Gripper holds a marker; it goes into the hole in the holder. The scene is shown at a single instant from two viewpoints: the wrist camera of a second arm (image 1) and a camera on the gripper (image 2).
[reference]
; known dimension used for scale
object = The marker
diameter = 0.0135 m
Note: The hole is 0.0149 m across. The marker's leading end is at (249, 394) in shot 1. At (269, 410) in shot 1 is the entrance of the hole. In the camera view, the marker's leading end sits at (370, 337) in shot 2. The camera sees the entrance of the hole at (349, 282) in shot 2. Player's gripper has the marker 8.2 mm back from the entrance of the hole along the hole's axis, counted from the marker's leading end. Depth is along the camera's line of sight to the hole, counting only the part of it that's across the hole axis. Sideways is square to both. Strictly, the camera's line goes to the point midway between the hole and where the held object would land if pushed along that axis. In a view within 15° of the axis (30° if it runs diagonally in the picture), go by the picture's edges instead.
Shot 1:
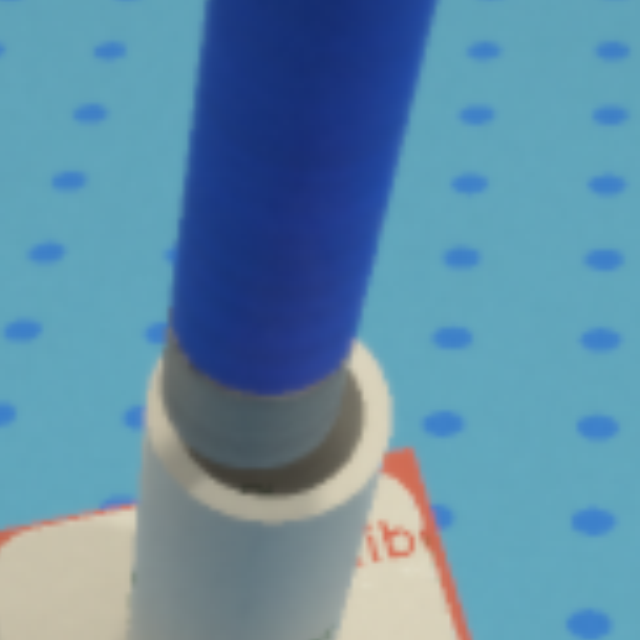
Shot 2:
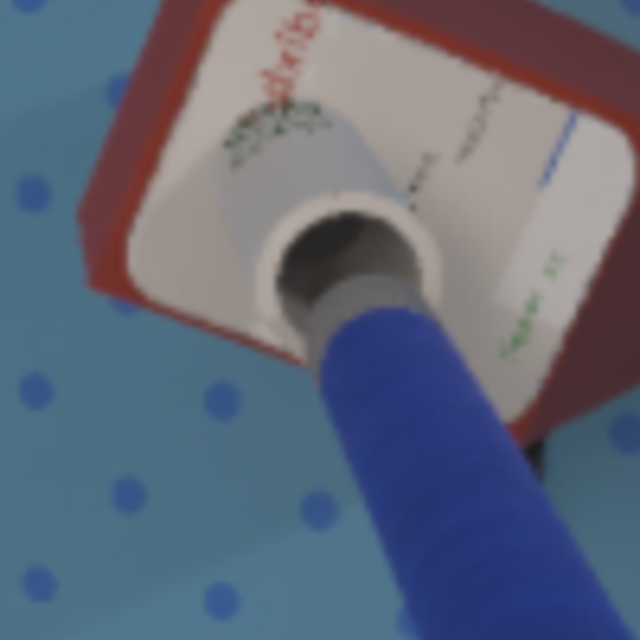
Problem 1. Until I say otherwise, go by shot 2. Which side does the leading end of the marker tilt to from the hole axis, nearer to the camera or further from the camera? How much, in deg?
1° further
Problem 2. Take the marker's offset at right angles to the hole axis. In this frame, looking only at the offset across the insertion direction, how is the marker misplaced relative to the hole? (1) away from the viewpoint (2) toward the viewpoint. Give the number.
1
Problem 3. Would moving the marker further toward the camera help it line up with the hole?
Yes
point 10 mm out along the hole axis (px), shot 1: (279, 352)
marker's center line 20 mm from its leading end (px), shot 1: (273, 261)
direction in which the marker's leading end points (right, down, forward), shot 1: [-0.05, 0.44, 0.89]
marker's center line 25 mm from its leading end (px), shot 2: (410, 416)
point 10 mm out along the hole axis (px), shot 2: (364, 310)
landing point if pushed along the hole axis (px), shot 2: (358, 313)
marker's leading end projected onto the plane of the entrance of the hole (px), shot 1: (242, 441)
